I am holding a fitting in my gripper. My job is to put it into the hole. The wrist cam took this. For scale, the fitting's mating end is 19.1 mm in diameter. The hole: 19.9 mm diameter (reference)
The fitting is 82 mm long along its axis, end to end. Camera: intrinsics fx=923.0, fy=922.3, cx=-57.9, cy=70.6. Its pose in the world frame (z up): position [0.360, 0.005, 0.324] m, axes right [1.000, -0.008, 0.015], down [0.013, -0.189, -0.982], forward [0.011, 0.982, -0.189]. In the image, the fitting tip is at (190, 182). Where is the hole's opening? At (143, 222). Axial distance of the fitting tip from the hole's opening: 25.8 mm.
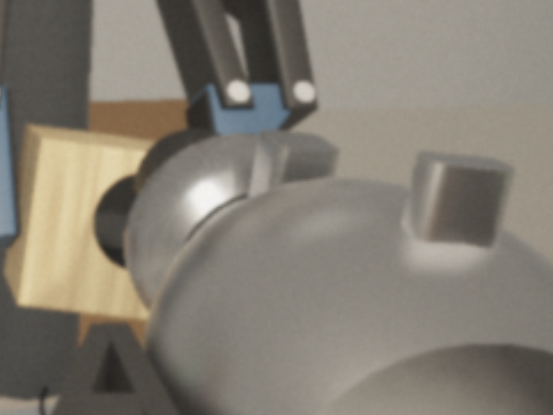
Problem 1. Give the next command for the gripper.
Swing the fitting's rear end 3° to the right and 9° toward the top of the picture, pivoting on its tip. Shift the fitting 0.7 mm to the left and 12.6 mm toward the bottom of the picture. Then push it straight in.
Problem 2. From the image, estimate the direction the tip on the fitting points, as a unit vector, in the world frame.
[0.01, 1.00, 0.02]
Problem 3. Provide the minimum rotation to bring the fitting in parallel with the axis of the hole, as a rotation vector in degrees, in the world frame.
[-9, 0, 3]
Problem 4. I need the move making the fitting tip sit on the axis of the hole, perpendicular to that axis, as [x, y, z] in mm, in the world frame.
[-0.5, -1.6, -12.5]
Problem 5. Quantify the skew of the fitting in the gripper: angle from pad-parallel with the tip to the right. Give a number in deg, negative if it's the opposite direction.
0
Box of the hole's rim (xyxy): [92, 171, 193, 272]
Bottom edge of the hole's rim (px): (142, 272)
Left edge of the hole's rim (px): (92, 223)
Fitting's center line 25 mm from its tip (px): (237, 241)
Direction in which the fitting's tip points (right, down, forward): [0.00, -0.21, 0.98]
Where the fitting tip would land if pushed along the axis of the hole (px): (147, 157)
